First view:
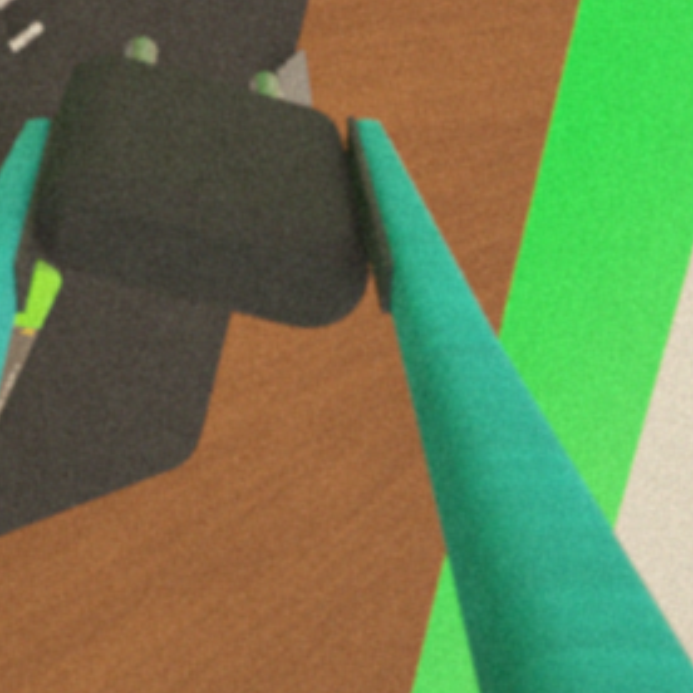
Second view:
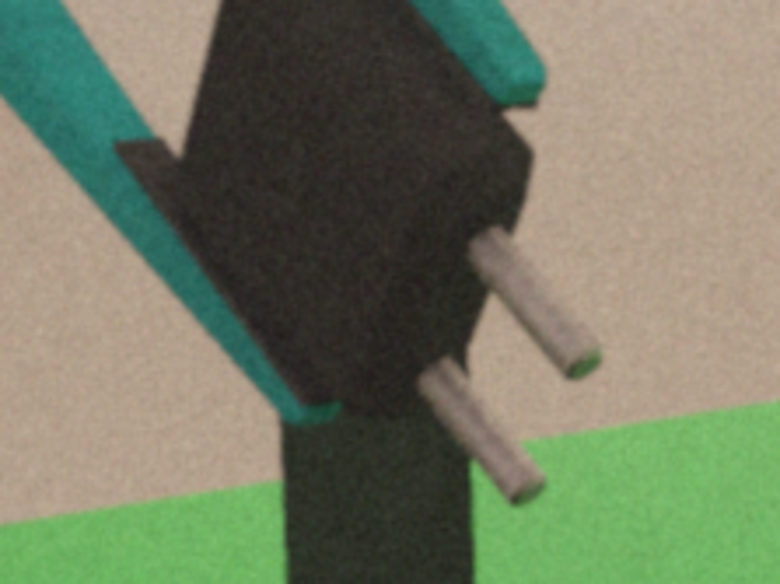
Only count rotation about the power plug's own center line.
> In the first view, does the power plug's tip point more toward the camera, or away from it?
Away
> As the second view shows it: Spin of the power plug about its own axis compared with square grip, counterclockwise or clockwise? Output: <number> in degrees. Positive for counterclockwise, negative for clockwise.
17
